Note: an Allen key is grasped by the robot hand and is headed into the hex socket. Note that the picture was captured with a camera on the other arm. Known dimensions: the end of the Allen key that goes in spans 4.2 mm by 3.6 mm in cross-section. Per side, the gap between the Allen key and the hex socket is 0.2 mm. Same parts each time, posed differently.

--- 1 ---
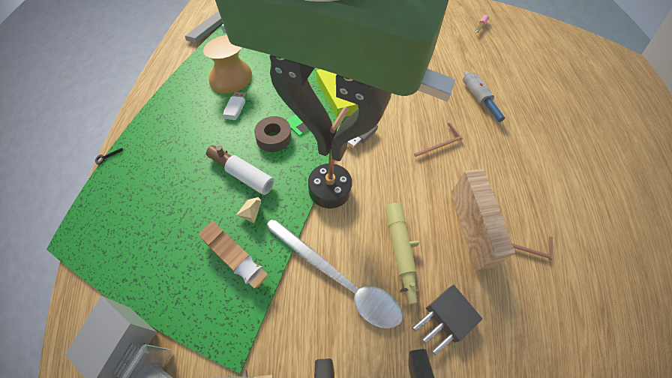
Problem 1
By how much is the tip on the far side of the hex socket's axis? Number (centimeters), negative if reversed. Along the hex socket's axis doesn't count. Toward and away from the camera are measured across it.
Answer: 0.0
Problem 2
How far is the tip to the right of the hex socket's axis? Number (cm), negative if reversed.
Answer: 0.0
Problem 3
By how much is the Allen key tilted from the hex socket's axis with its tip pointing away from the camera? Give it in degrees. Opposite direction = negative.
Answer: 0
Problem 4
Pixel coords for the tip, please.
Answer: (330, 177)
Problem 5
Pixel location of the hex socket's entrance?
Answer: (330, 177)
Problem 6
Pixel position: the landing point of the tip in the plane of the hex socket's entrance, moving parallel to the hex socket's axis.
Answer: (330, 177)

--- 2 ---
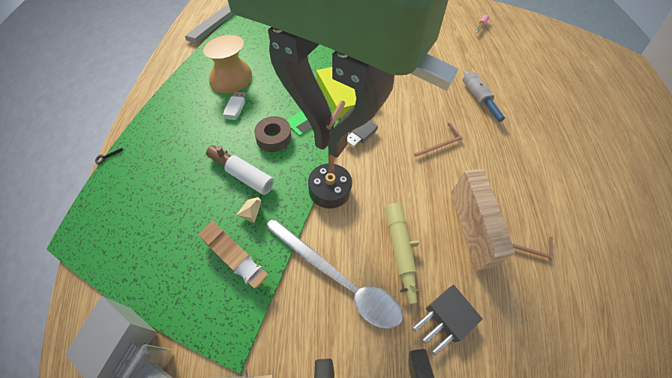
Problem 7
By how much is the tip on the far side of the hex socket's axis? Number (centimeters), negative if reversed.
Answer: -0.1
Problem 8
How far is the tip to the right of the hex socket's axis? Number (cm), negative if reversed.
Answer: 0.1
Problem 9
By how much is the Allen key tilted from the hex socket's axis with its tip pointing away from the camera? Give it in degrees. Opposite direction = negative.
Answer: 4
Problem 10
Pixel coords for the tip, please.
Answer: (331, 171)
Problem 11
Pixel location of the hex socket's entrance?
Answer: (330, 177)
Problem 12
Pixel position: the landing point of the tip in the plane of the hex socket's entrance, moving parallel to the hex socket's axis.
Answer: (331, 178)

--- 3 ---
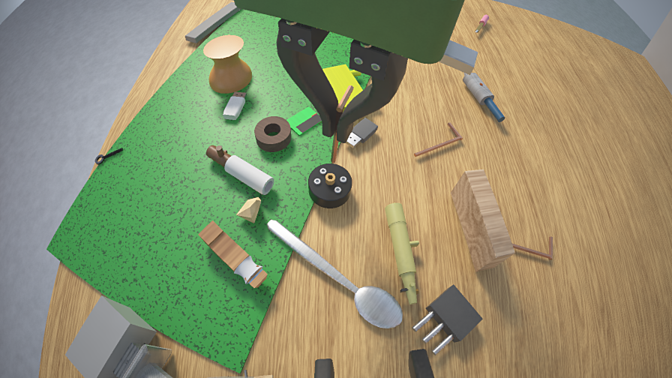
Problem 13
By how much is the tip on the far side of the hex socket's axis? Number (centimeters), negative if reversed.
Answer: 0.3
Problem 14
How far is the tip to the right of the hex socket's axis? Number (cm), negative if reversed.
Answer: 0.1
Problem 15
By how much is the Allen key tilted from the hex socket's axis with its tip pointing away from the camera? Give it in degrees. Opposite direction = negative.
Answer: 1
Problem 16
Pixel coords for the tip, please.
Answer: (333, 161)
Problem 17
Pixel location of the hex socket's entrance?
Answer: (330, 177)
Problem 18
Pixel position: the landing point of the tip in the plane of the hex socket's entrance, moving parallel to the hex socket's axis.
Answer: (332, 174)

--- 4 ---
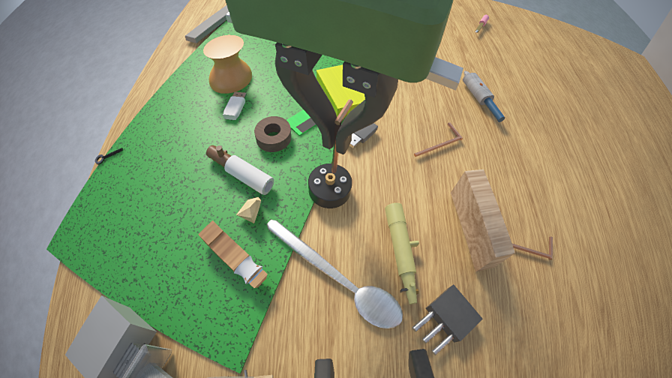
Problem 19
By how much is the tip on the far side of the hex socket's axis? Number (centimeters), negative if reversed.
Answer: 0.2
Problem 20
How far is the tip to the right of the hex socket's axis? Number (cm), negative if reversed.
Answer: 0.3
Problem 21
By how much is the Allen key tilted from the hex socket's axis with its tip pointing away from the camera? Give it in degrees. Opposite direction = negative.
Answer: -1
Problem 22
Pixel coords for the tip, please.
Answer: (333, 171)
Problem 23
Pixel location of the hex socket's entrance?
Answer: (330, 177)
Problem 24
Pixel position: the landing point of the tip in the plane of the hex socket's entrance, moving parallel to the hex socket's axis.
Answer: (333, 175)

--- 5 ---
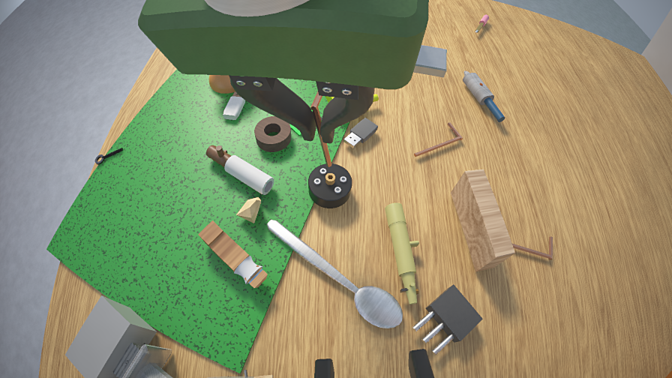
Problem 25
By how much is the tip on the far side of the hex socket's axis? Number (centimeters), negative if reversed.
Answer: -0.3
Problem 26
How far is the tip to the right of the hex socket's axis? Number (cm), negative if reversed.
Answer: -0.1
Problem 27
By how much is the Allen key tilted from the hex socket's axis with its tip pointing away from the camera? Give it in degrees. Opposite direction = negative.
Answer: -3
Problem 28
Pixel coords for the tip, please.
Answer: (329, 165)
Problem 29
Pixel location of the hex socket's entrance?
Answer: (330, 177)
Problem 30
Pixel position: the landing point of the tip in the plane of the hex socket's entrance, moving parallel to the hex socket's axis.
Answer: (328, 180)

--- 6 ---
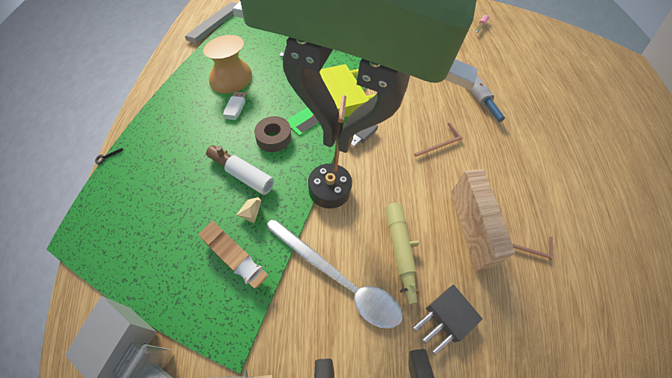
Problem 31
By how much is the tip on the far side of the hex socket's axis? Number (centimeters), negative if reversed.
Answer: 0.1
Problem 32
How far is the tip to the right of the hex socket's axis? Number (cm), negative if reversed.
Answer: 0.3
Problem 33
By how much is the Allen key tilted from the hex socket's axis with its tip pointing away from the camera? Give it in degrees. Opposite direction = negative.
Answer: -1
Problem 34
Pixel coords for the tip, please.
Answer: (334, 170)
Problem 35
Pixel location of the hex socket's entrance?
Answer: (330, 177)
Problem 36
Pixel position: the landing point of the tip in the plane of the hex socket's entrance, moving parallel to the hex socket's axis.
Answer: (334, 176)

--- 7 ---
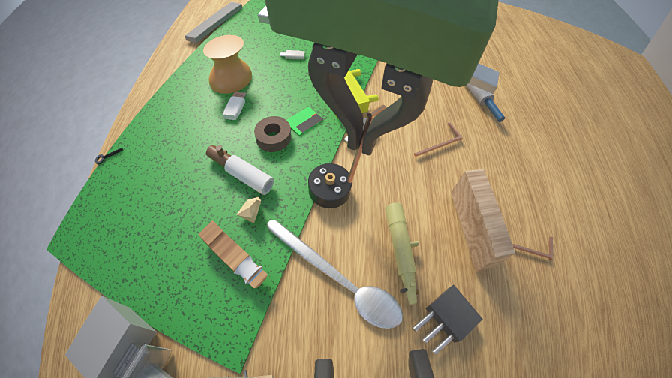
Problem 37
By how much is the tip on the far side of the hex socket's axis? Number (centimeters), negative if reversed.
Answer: -0.8
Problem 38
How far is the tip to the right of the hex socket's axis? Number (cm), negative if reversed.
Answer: 1.6
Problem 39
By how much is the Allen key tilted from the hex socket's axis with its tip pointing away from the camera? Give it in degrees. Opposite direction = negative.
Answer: -20
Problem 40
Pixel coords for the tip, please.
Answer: (349, 181)
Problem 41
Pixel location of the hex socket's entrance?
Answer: (330, 177)
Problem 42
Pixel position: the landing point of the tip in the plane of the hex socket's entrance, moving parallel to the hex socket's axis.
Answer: (348, 187)

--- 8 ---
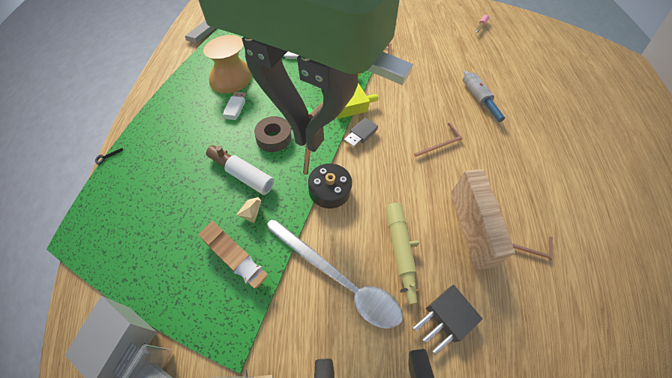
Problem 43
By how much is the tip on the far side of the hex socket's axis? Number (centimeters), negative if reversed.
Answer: 0.2
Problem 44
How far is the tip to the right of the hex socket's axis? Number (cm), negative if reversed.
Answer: -2.1
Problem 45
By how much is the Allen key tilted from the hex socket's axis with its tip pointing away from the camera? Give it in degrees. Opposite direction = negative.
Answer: -9
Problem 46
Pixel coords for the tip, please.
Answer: (305, 173)
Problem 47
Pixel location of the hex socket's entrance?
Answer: (330, 177)
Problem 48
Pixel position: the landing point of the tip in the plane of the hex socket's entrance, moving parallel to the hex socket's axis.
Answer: (305, 174)
